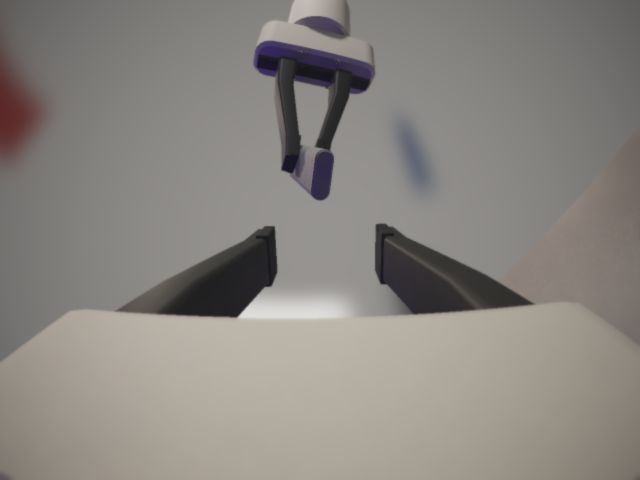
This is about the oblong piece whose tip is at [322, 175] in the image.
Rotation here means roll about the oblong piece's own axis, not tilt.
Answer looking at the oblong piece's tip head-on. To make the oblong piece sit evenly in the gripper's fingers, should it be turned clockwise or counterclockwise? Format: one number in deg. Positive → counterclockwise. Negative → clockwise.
-4.5
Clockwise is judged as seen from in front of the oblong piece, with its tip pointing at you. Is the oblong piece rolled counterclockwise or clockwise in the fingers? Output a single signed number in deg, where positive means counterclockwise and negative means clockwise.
4.5
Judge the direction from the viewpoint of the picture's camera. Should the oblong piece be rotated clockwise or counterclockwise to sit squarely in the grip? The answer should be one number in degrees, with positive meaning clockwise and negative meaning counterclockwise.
4.5
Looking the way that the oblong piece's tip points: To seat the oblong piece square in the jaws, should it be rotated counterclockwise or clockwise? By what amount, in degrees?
counterclockwise, 4.5°
